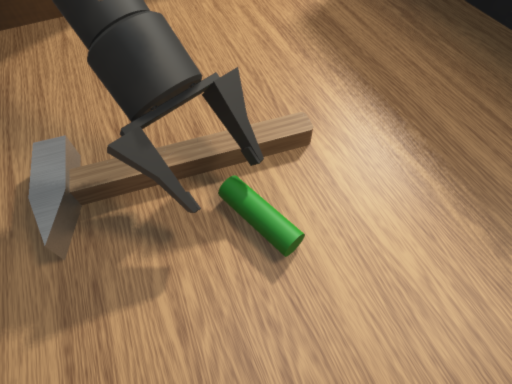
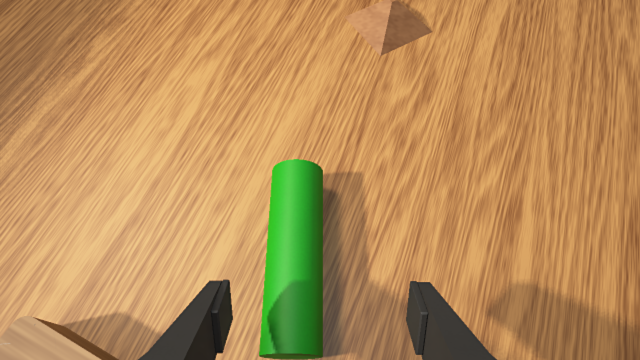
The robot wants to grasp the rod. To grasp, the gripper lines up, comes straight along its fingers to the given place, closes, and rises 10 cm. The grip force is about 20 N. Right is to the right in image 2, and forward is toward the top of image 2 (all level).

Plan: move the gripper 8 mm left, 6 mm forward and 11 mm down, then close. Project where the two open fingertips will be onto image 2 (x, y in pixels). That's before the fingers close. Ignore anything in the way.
[217, 288] and [378, 289]

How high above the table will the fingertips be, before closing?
29 mm

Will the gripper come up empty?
Yes.

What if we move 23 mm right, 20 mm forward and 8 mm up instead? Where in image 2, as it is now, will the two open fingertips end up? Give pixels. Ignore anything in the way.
[299, 236] and [472, 238]

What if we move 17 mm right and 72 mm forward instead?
[288, 130] and [430, 131]

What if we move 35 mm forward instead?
[241, 207] and [398, 208]
